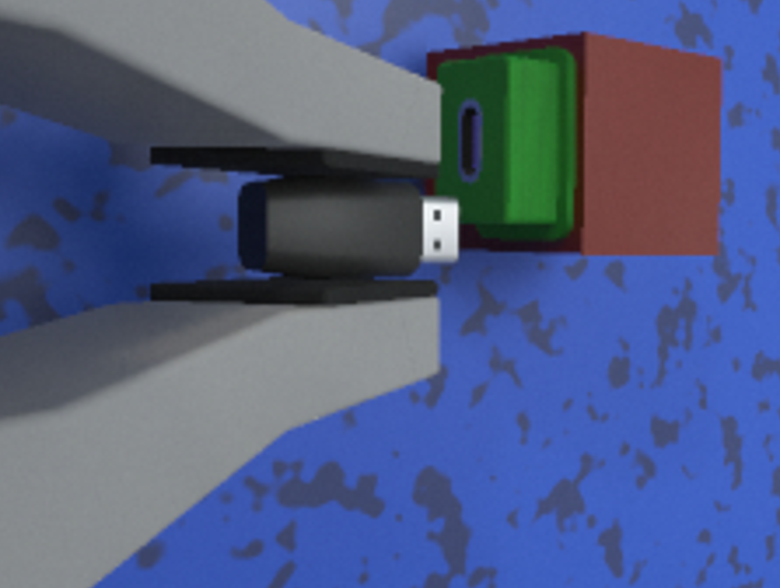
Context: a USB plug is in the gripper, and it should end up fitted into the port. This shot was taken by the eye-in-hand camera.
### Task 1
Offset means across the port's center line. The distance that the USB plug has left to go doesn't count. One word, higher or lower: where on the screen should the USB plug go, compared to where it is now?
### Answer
higher
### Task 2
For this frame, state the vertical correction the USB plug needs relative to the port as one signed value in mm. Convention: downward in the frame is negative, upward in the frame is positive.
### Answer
+11.4 mm
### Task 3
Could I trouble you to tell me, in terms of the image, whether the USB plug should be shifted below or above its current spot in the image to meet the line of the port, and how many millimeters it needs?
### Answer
Above, 11.4 mm
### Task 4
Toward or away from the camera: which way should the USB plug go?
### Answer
Away from the camera
